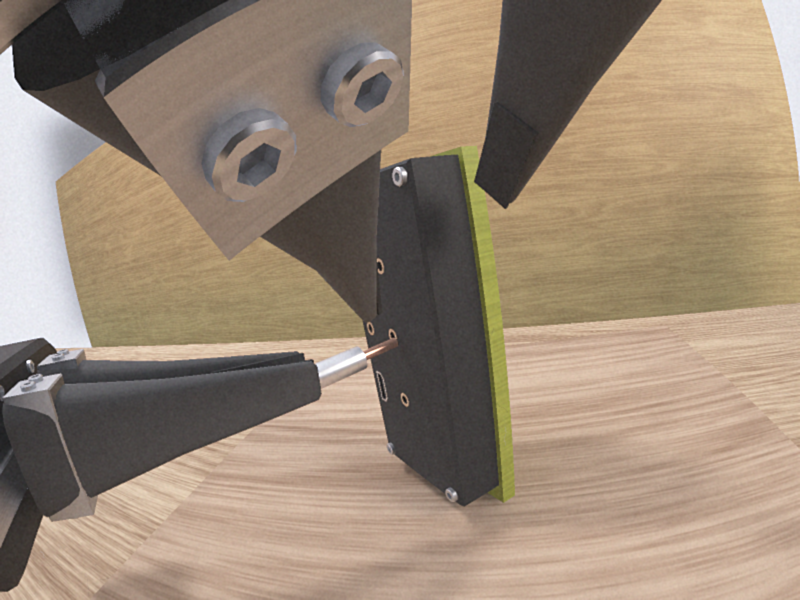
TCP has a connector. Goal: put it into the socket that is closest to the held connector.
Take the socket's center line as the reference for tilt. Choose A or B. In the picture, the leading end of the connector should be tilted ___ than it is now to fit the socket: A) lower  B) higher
A
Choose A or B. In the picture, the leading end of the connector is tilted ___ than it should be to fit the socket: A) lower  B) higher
B
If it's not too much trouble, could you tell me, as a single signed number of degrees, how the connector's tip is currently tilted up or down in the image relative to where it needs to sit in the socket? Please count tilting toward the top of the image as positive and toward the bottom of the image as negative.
+4°
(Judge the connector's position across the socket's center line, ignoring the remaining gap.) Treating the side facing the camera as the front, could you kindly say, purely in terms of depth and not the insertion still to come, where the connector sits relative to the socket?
In front of it
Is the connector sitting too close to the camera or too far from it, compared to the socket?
Too close
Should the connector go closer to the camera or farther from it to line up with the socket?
Farther
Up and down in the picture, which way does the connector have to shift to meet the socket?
Up
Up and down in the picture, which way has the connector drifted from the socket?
Down
